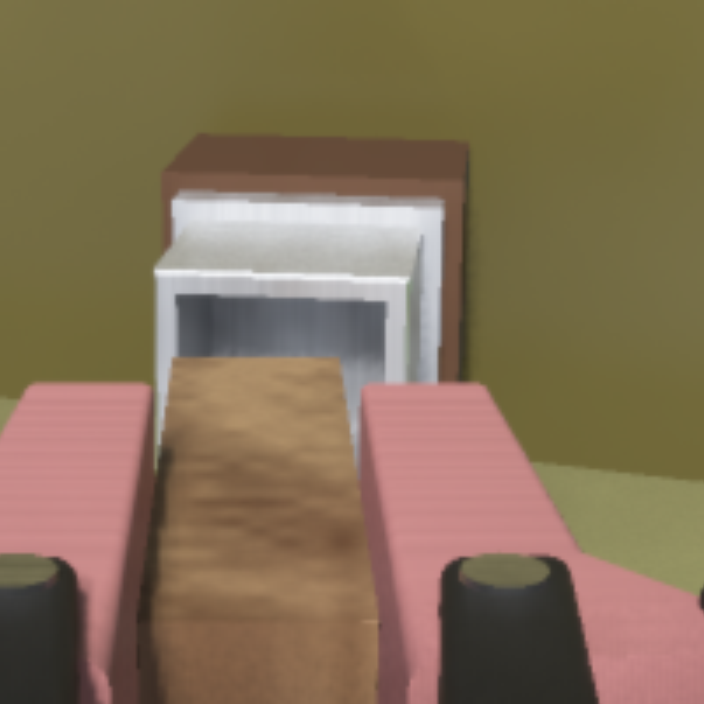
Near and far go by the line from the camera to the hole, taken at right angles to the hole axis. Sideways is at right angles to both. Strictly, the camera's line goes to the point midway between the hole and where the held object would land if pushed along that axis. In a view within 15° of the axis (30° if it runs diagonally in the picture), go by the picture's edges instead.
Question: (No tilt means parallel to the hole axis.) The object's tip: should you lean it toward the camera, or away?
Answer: toward

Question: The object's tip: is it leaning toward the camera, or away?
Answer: away

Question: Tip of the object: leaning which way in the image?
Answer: Left

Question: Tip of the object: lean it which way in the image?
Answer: Right

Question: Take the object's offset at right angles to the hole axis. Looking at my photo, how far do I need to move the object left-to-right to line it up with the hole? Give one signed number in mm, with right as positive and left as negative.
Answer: +1 mm
